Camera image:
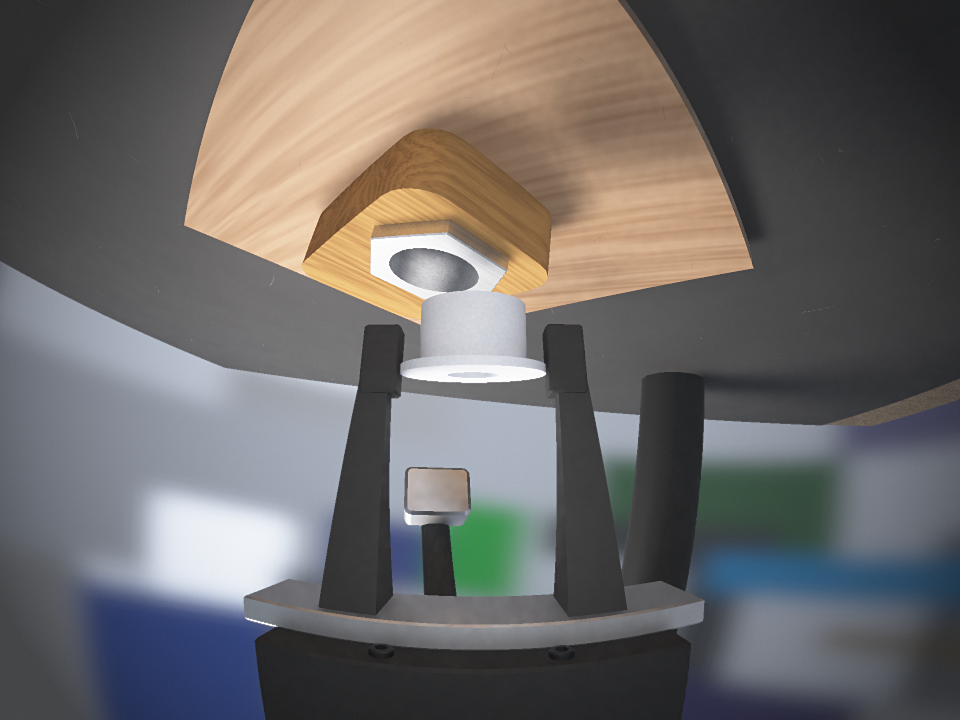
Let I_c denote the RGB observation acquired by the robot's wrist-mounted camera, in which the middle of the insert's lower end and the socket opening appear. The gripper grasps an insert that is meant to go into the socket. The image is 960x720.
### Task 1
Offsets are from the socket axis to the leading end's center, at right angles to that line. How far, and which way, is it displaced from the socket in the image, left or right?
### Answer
12.4 mm right

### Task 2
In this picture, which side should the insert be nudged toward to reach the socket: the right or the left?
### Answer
It should be nudged toward the left.

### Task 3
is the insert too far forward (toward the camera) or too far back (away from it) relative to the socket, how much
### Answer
too far forward, 15.5 mm

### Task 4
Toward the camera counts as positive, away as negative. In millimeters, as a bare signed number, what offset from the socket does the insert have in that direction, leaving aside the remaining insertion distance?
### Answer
15.5

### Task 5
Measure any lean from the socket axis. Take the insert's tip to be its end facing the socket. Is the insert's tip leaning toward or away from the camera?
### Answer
It's leaning toward the camera.

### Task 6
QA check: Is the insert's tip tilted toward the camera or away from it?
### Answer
The tip is tilted 5° toward the camera.

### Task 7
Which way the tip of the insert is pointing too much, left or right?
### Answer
It points too much to the left.

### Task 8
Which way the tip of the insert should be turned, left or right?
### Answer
It should be turned to the right.
